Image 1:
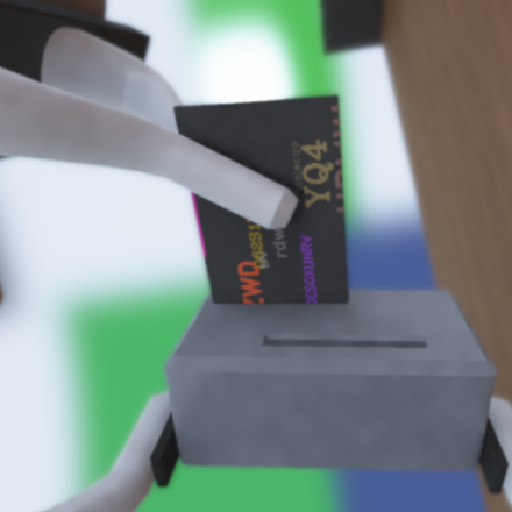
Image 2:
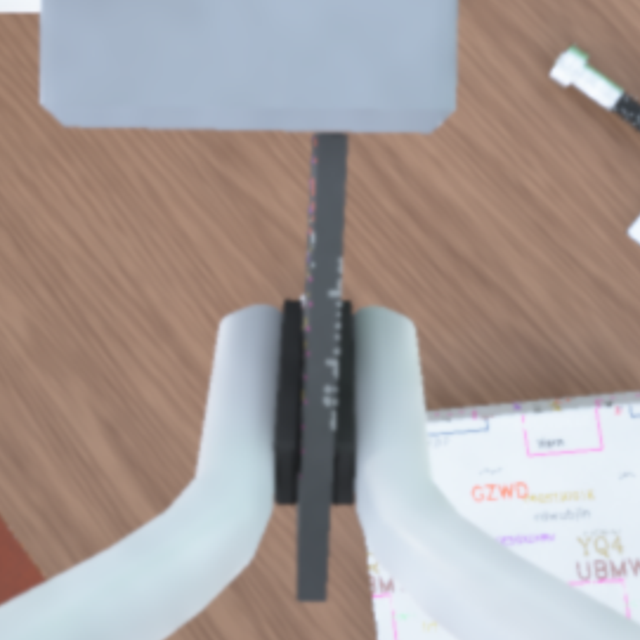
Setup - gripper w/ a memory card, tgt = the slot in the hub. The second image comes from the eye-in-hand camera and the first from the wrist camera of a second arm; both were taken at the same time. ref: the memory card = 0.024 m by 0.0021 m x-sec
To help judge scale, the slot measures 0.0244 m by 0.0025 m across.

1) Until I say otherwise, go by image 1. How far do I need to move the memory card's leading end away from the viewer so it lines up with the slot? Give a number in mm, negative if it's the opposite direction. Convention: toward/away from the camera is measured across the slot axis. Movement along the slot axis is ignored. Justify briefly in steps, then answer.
Image 1: leading end at (280, 301), slot at (347, 340)
Image 2: leading end at (327, 133), slot at (213, 113)
Let g be the gap along the axis, d the offset away from image 1's camera, and s the offset to the right in image 1
s ≈ -10.9 mm
In image 1 it looks 6.5 mm out along the axis: 0.87 g + 0.49 d + 0.04 s = 6.5
In image 2 it looks 9.3 mm across the axis (right is positive): 0.97 d + 0.26 s = 9.3
Solving: g = 0.9 mm, d = 12.5 mm
=> -12.5
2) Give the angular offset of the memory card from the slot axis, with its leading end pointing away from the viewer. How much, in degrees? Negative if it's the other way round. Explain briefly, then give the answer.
If it were straight, the memory card would be seen about 66° from end-on
It's seen about 65° from end-on
Its tail end leans 66 - 65 = 1° toward the viewer, so its leading end points away from the viewer
=> 1
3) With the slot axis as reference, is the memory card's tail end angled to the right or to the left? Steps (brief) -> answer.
Leading end at (280, 301)
30 mm back along its center line: (256, 115)
If it were straight, that would be at (272, 114)
The difference has a component of 15.6 px to the left
At about 6.89 px/mm, that's 15.6 / 6.89 = 2.3 mm
Its tail end leans asin(2.3 / 30) = 4° that way, so its leading end points to the right
=> Left
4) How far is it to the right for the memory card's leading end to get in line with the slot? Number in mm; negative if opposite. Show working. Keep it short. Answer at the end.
Leading end at (280, 301), slot at (347, 340)
Gap along the axis ≈ 1.0 mm
Pushed straight in, it lands at (280, 306)
Its miss has a component of 66.4 px to the left
Scale that way ≈ 6.1 px/mm
Offset = 66.4 / 6.1 = 10.9 mm
=> 10.9
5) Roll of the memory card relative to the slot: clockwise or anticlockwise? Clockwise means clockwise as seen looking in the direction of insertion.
Clockwise
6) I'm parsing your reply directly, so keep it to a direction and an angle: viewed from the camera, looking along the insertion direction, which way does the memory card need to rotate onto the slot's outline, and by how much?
counterclockwise 7°
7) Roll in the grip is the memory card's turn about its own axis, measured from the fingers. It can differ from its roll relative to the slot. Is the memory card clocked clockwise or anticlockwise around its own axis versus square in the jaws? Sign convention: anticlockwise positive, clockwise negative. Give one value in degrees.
-2
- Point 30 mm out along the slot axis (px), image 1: (353, 129)
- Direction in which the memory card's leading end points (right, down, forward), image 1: [0.07, 0.88, 0.46]
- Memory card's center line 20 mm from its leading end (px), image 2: (315, 380)
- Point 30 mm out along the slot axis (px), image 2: (211, 424)
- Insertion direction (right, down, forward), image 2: [0.01, -1.00, -0.04]
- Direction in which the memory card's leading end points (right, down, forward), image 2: [0.05, -1.00, 0.03]
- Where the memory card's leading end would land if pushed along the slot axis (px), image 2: (327, 121)
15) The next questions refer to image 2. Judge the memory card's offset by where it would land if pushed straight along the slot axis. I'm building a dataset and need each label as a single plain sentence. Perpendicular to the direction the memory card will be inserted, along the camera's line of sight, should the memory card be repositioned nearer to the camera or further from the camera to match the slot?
It should be repositioned further from the camera.
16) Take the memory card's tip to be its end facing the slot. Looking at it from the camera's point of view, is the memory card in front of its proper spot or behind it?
front
